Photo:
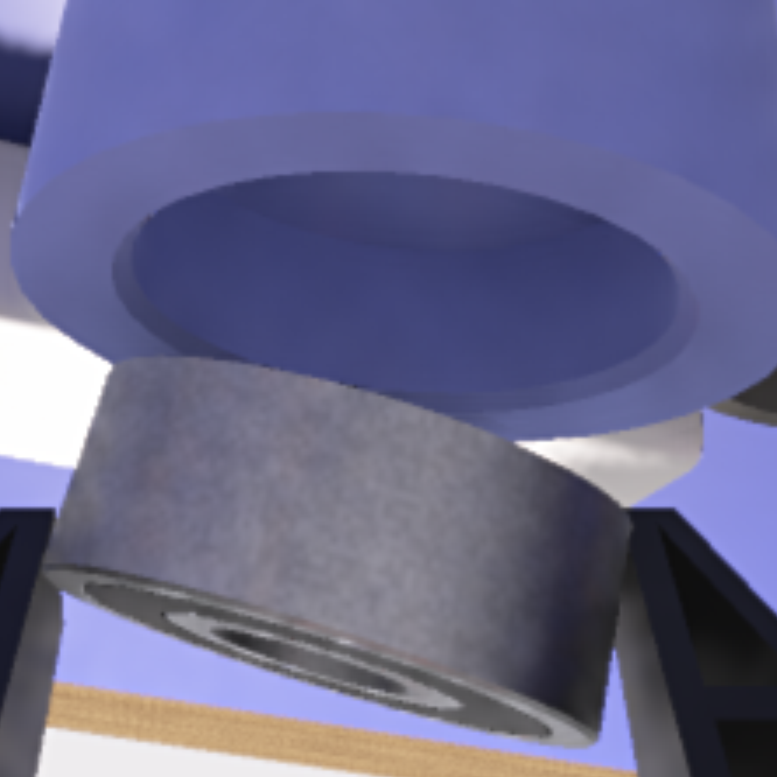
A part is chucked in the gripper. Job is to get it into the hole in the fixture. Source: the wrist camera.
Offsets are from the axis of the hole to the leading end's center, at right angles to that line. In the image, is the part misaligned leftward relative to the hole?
Yes

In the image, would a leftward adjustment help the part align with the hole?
No

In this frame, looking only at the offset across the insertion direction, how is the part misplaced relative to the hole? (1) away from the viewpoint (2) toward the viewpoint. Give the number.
1

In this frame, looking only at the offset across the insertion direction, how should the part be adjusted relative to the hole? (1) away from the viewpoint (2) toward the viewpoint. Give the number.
2

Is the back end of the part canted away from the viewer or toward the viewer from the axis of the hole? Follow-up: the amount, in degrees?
6.1° away

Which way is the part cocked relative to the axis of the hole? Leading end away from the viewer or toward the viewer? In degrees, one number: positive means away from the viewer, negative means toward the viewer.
-6.1

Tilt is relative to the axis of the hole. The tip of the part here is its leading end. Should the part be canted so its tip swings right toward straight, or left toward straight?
Left

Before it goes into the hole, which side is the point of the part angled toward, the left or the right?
It's angled toward the right.
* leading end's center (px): x=361, y=457
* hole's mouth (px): x=400, y=308
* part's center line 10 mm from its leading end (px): x=317, y=638
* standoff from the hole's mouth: 6.8 mm
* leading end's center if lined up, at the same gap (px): x=393, y=424
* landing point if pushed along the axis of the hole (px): x=370, y=345
